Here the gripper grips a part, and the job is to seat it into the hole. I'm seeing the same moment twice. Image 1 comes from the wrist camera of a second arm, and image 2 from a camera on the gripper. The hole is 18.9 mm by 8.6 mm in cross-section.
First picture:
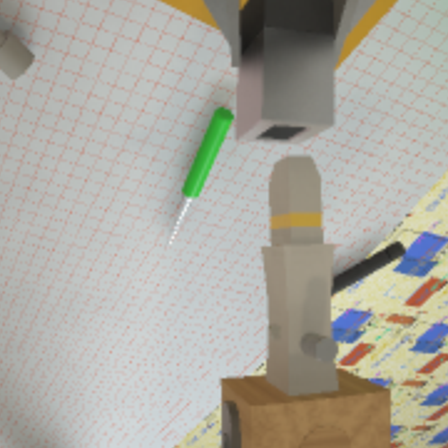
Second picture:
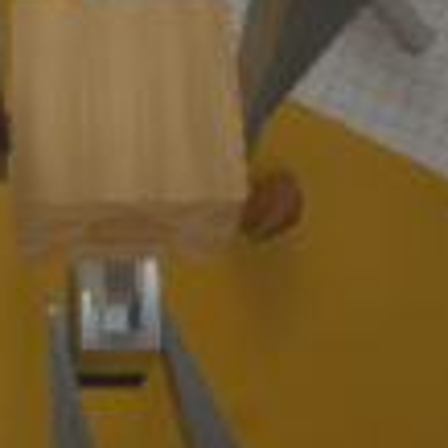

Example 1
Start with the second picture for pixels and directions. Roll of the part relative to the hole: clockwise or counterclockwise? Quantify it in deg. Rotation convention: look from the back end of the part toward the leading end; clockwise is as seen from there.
0 degrees

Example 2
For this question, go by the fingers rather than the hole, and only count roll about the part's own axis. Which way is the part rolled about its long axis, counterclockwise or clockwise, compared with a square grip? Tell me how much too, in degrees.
0 degrees

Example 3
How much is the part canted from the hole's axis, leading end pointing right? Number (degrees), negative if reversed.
4

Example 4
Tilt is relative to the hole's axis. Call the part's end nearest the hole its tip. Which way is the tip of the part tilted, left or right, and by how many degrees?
Right, 4 degrees

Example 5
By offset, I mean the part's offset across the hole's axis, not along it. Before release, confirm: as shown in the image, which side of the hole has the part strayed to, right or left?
Left
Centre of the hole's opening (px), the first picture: (281, 133)
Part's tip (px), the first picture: (292, 158)
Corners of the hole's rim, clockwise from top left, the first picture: (255, 139), (275, 125), (310, 128), (287, 141)
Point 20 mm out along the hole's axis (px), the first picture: (279, 214)
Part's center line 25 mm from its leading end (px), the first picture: (296, 259)
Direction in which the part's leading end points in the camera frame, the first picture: [-0.03, -0.98, 0.18]
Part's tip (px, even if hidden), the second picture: (108, 277)
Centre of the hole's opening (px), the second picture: (119, 287)
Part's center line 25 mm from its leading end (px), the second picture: (112, 233)
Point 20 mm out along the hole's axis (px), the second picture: (130, 256)
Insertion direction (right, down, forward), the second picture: [-0.08, 0.32, 0.95]
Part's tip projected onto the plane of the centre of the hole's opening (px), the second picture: (105, 286)
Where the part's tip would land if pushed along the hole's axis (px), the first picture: (293, 135)

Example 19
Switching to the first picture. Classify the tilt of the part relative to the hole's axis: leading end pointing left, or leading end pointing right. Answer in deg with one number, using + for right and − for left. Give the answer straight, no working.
-4

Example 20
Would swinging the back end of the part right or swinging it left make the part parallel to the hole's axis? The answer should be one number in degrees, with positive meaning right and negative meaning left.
-4
